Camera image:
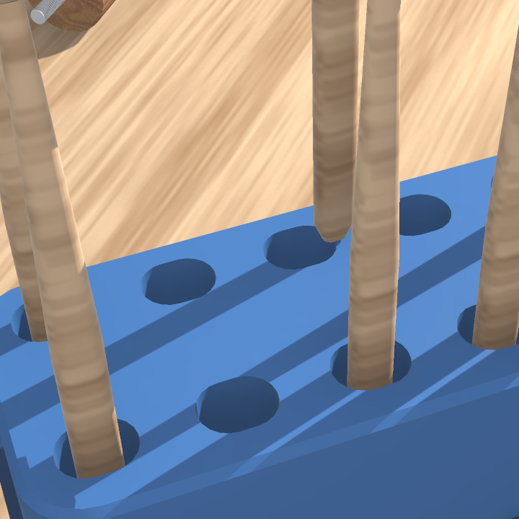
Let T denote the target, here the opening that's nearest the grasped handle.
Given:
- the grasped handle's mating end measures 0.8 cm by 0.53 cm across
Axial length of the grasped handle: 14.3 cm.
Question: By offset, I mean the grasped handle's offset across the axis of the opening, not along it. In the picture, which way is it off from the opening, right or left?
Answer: right

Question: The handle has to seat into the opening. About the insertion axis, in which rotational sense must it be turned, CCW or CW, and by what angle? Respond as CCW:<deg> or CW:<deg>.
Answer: CW:4

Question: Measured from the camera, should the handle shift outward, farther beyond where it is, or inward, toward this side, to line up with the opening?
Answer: Inward

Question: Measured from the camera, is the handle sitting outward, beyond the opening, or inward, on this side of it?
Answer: Outward

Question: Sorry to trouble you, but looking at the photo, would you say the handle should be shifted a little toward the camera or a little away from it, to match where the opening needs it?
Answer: toward
